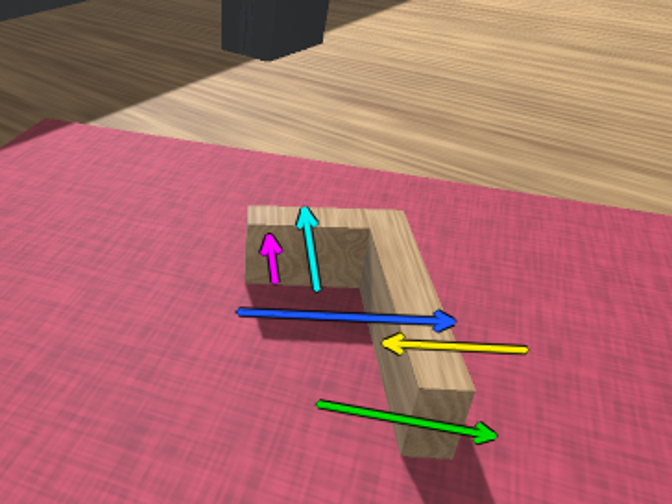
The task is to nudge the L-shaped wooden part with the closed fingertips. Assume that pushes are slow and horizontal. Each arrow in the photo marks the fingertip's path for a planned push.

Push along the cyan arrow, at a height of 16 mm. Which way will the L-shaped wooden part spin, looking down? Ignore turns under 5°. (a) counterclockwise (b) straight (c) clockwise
c
